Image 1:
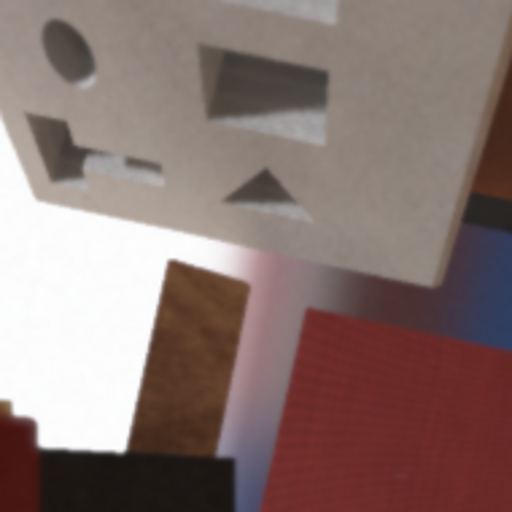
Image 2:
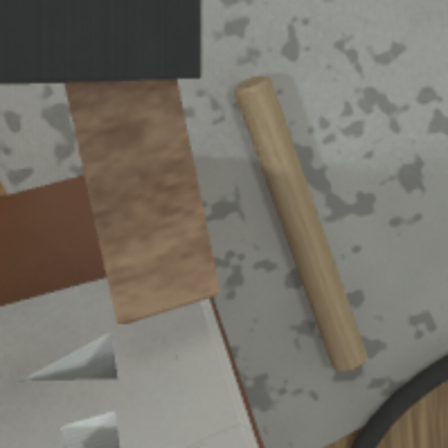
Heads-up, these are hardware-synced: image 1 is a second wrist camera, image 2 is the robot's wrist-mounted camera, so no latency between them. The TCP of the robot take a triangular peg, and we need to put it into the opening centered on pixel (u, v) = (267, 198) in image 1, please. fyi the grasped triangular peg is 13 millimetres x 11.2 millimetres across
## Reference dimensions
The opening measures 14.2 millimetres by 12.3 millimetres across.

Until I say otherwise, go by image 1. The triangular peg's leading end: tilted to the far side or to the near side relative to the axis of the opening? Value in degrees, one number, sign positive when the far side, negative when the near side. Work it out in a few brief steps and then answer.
Leading end at [203, 276]
20 mm back along its center line: [177, 402]
If it were straight, that would be at [171, 399]
The difference has a component of 1.2 px to the far side
At about 2.08 px/mm, that's 1.2 / 2.08 = 0.6 mm
Its rear end leans asin(0.6 / 20) = 2° that way, so its leading end points to the near side
So: -2
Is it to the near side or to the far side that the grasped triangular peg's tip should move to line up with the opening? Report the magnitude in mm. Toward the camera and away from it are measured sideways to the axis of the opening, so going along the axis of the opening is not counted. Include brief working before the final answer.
Image 1: leading end at [203, 276], opening at [267, 198]
Image 2: leading end at [162, 303], opening at [82, 363]
Let g be the gap along the axis, d the offset away from image 1's camera, and s the offset to the right in image 1
s ≈ -6.0 mm
In image 1 it looks 13.5 mm out along the axis: 0.88 g + 0.47 d + 0.01 s = 13.5
In image 2 it looks 11.0 mm across the axis (right is positive): 0.97 d + 0.23 s = 11.0
Solving: g = 8.6 mm, d = 12.8 mm
So: 12.8 mm to the near side
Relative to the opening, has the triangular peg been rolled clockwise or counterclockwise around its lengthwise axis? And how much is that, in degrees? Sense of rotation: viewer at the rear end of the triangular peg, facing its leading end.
40° counterclockwise
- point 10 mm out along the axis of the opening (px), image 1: [251, 261]
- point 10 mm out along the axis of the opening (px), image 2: [63, 292]
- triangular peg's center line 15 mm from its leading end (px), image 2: [137, 187]
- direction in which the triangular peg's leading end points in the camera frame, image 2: [0.17, 0.96, 0.21]
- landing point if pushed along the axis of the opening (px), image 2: [177, 364]
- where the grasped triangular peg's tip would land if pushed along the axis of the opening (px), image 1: [217, 226]
